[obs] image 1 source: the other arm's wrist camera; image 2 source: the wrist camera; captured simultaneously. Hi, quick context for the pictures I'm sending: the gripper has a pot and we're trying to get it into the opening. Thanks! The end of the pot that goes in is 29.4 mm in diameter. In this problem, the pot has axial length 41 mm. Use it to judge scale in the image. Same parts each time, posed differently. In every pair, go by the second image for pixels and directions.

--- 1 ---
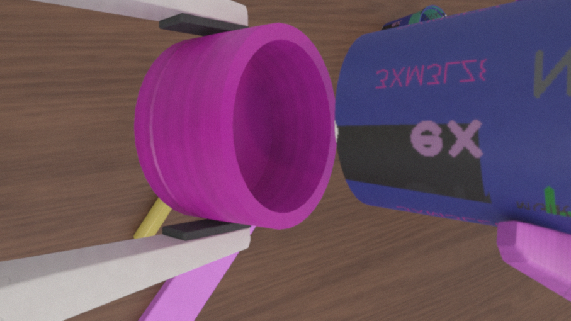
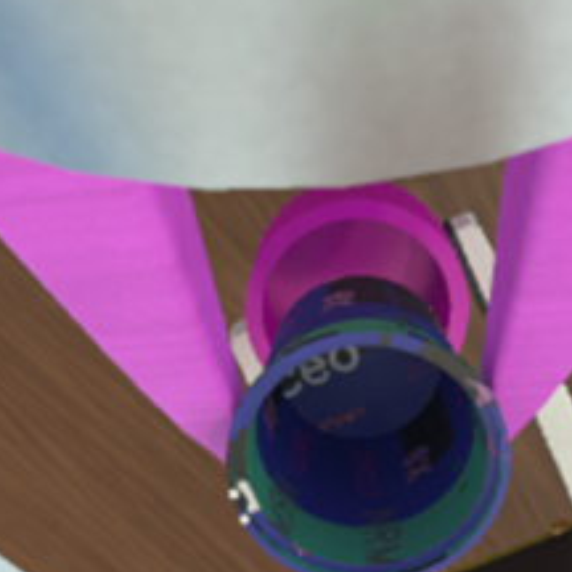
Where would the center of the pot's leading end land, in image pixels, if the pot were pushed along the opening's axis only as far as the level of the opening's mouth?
(356, 325)

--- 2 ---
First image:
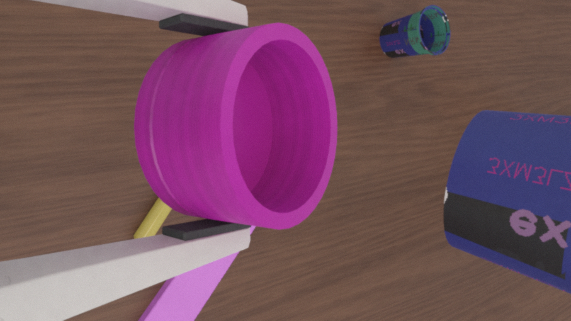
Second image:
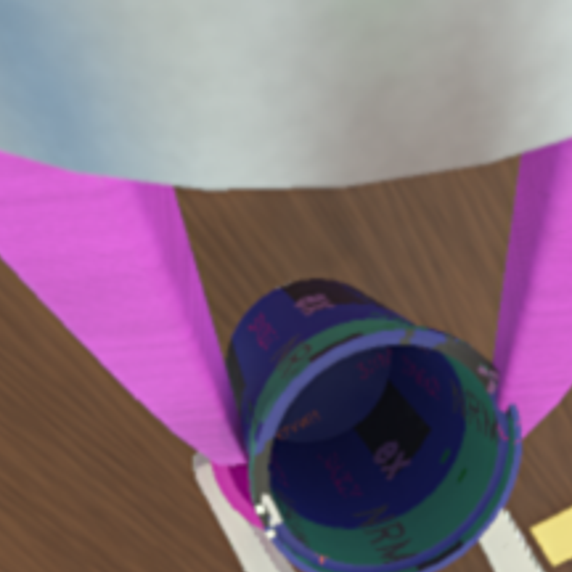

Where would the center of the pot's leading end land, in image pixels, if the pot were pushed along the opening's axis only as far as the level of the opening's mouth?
(302, 314)

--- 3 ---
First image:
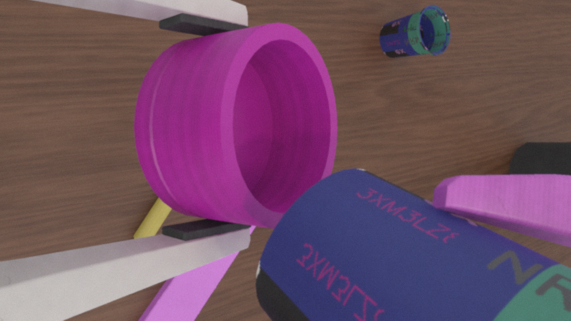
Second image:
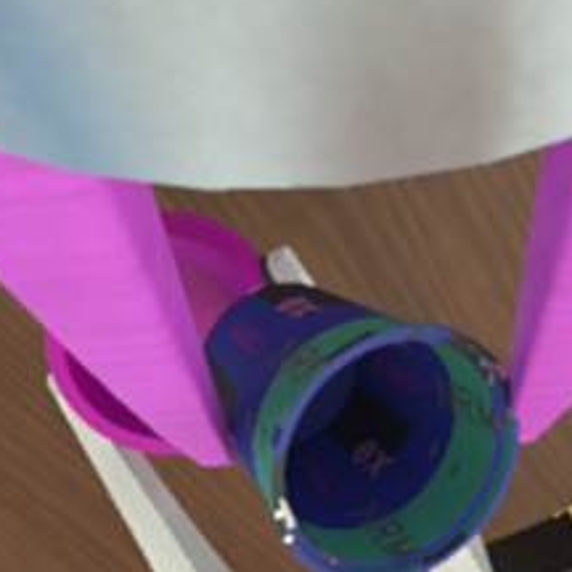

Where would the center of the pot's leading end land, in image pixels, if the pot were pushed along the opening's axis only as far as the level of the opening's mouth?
(284, 344)

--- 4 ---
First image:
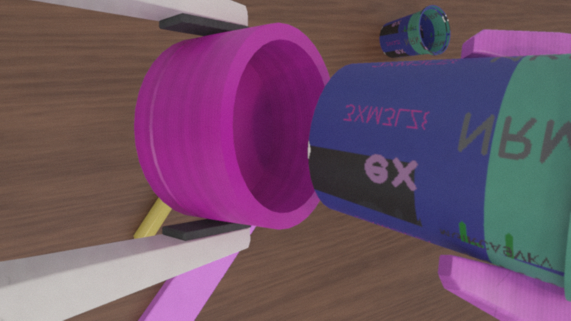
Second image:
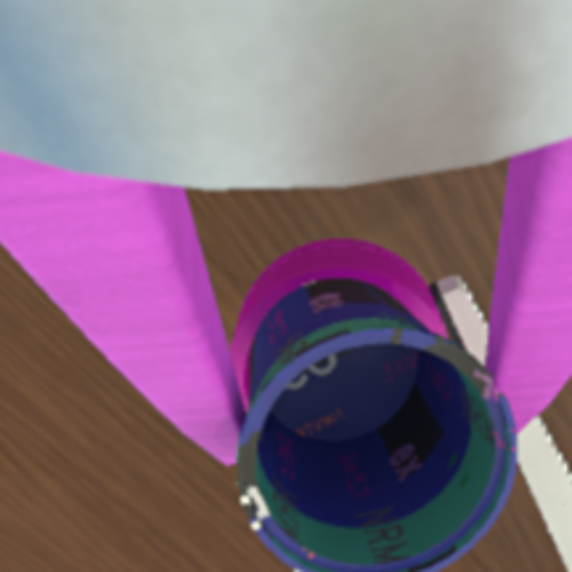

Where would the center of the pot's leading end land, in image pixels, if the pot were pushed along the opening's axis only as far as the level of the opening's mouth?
(335, 343)
